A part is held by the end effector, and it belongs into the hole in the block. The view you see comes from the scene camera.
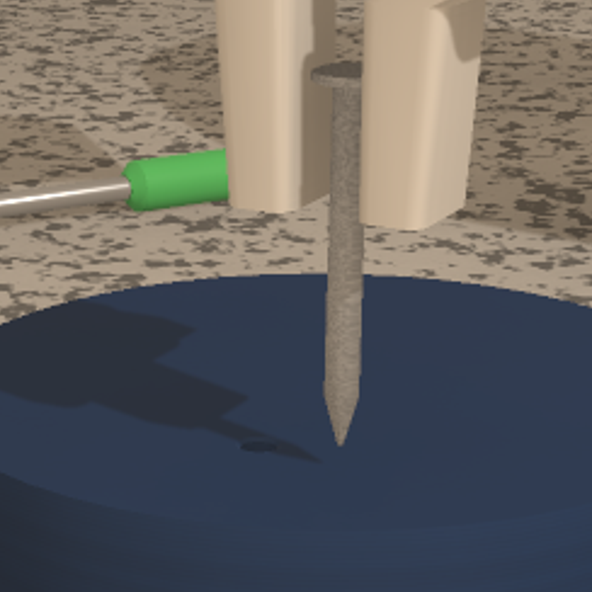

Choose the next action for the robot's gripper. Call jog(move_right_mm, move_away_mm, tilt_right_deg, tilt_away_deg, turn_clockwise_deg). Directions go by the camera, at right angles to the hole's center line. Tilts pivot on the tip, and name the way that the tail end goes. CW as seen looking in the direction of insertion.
jog(-8.6, 7.4, -1, 0, 0)
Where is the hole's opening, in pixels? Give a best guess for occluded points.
(258, 444)
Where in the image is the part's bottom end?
(340, 444)
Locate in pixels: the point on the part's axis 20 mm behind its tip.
(345, 259)
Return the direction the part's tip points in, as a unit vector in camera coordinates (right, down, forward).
[-0.02, 0.96, 0.28]
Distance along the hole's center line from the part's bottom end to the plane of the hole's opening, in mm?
2.7 mm
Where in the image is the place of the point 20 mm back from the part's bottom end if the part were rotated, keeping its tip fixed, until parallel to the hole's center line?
(342, 259)
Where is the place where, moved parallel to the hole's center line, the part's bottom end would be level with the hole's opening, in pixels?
(339, 468)
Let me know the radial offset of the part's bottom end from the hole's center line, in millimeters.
11.4
